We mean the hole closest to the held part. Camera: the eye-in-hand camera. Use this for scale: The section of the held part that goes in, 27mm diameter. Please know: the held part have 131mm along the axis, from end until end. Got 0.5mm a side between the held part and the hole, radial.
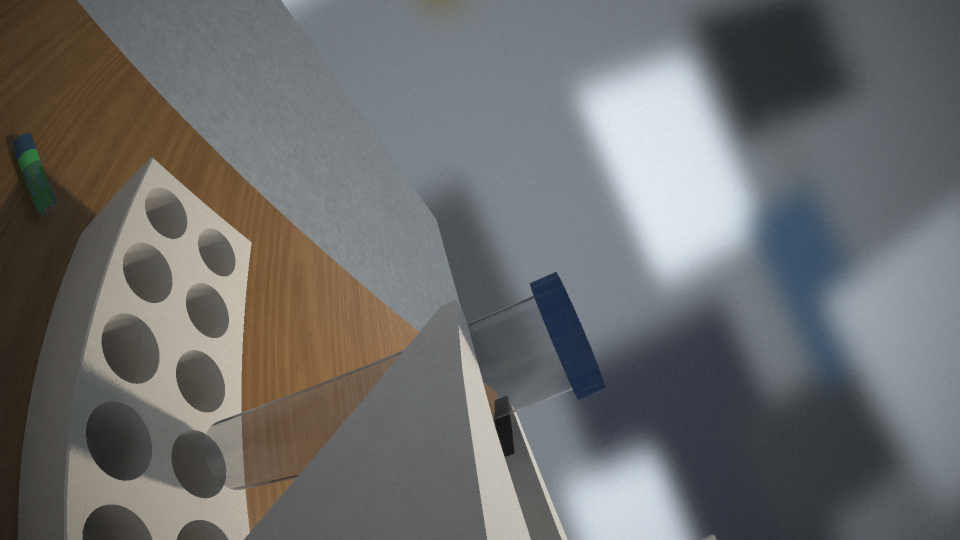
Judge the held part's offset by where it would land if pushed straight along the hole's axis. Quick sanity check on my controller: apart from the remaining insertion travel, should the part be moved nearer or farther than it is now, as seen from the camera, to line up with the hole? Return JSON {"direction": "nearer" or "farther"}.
{"direction": "nearer"}
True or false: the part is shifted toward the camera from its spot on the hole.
False
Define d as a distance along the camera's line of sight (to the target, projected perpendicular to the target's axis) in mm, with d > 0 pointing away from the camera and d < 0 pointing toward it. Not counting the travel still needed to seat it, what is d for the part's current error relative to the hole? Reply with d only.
1.6
